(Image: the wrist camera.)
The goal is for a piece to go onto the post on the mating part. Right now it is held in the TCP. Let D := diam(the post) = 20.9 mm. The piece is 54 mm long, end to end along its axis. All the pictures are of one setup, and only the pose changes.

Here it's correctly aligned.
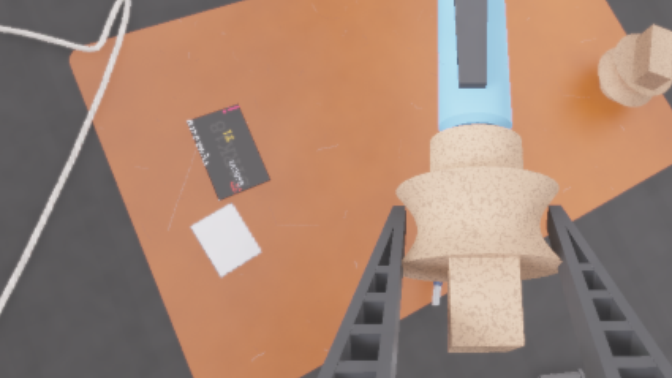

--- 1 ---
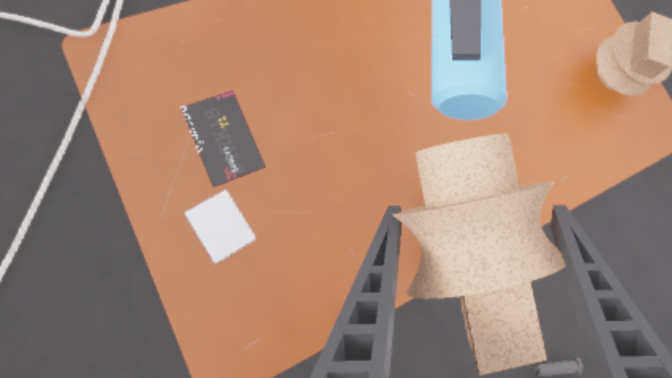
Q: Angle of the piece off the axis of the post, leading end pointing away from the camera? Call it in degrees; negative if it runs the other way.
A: -18
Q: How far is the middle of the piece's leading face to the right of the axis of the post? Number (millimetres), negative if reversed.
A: -2.3
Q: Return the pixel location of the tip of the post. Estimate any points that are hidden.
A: (469, 107)
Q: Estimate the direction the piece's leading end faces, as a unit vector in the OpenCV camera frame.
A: [-0.20, -0.97, 0.11]

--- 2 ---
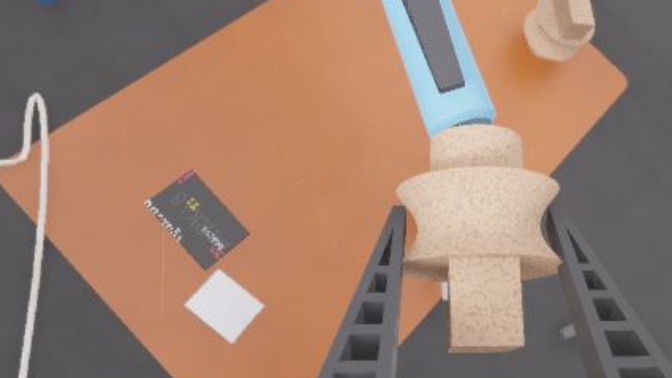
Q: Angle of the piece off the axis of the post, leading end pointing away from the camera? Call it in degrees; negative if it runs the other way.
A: +4
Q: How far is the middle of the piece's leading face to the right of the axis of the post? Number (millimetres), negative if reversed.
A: +1.8
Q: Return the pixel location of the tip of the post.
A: (465, 131)
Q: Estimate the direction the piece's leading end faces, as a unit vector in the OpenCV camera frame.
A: [-0.02, -0.91, 0.42]

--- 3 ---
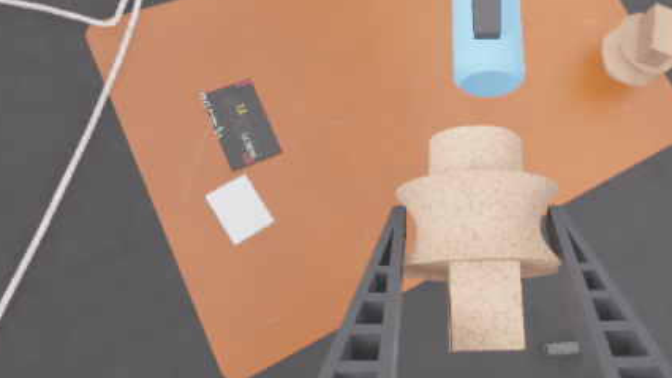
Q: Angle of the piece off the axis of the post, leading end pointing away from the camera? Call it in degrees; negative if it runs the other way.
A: -2
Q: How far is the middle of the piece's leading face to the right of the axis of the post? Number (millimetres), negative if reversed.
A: -4.8
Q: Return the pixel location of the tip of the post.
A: (489, 84)
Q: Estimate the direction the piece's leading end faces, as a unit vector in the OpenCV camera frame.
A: [-0.02, -0.92, 0.39]

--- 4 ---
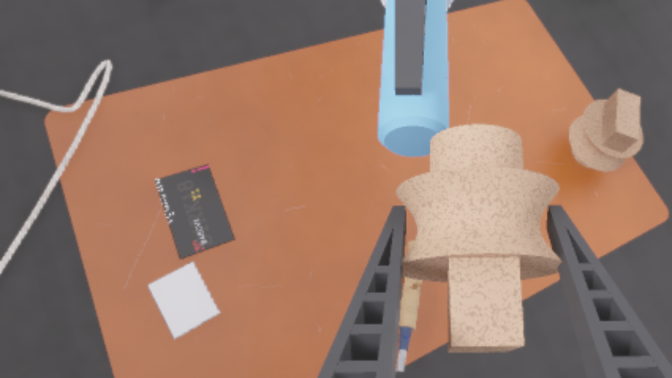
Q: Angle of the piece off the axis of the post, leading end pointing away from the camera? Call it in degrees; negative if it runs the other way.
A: -11
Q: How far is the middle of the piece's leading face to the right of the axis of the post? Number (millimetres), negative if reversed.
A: +17.8
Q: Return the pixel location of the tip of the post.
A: (413, 142)
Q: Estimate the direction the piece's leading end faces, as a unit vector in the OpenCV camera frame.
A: [-0.02, -0.91, 0.42]

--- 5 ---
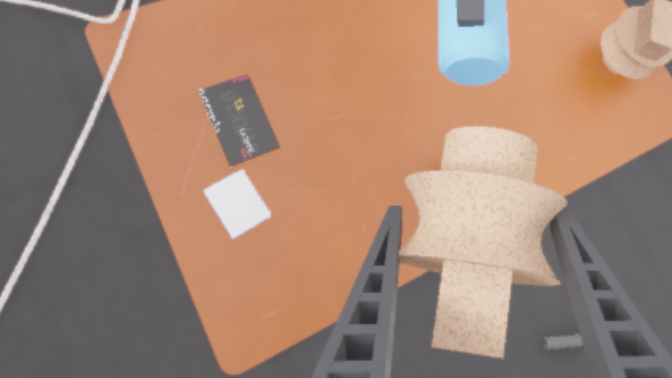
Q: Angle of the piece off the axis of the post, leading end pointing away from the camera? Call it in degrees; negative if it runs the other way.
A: -4
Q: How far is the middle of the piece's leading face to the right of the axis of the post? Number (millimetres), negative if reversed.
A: +4.1
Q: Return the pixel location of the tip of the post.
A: (474, 72)
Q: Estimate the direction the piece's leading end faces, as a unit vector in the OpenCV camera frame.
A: [0.14, -0.93, 0.35]

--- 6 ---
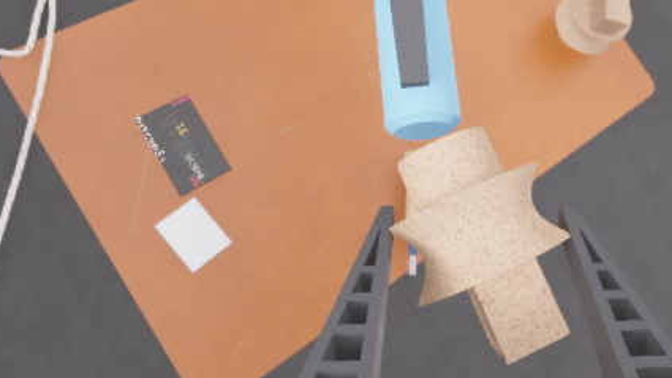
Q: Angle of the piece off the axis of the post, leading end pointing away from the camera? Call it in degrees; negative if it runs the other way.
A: -5
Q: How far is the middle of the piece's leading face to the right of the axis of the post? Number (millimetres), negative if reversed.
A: +3.9
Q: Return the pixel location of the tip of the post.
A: (424, 131)
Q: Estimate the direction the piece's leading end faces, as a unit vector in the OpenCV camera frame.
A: [-0.41, -0.89, 0.20]

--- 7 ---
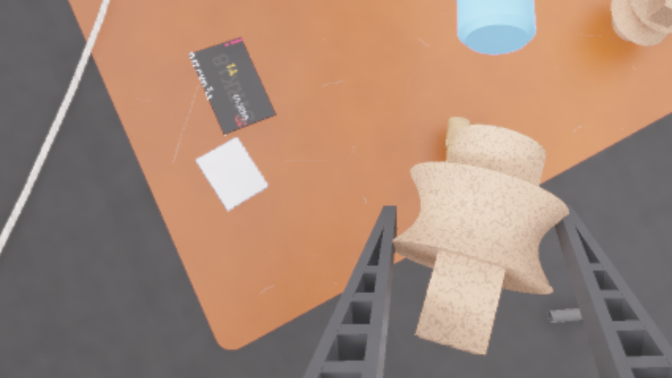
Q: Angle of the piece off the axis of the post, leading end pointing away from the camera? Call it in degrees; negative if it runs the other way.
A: +3
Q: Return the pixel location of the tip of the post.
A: (496, 40)
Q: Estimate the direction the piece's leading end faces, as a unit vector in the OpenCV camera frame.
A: [0.27, -0.89, 0.38]
